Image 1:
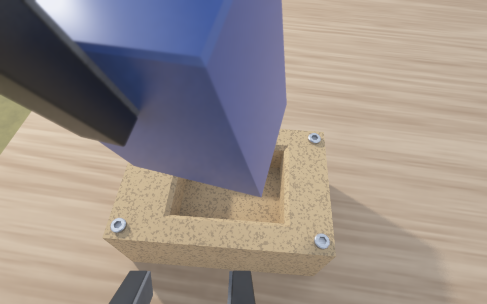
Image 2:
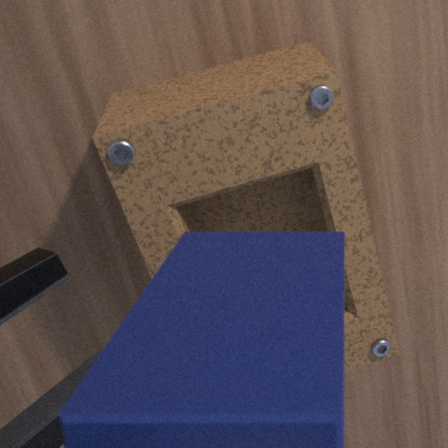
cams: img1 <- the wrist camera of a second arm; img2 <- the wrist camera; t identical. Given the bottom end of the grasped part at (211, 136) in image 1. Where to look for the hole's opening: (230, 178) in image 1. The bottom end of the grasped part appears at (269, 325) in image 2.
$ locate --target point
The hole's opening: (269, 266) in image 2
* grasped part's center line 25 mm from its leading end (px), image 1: (188, 97)
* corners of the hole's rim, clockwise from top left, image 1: (184, 141), (284, 148), (285, 222), (168, 213)
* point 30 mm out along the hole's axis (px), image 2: (282, 327)
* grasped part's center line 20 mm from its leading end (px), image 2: (257, 374)
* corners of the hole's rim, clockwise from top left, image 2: (175, 209), (313, 170), (350, 315), (230, 353)
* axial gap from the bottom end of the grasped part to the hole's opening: 36.4 mm
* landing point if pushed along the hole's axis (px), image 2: (255, 250)
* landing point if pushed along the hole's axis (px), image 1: (216, 182)

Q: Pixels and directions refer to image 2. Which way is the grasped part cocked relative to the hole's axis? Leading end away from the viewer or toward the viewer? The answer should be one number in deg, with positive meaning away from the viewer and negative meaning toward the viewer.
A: 8

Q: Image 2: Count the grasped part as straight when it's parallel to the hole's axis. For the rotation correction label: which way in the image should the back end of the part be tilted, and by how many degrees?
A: Right, 12°

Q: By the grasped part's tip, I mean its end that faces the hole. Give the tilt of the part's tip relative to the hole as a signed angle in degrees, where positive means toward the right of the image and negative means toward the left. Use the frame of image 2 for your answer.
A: +12°

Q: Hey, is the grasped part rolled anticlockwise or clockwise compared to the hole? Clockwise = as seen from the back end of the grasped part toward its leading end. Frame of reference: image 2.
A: clockwise

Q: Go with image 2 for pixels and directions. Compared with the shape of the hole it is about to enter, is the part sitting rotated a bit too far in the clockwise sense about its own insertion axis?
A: Yes

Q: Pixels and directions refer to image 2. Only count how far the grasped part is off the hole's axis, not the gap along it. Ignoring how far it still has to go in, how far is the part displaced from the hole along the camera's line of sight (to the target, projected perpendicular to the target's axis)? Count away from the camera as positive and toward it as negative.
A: -6.0 mm

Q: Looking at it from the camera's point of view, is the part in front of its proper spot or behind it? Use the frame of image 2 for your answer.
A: front

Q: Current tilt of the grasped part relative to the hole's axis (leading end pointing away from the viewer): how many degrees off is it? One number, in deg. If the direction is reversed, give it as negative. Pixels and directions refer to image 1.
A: 9
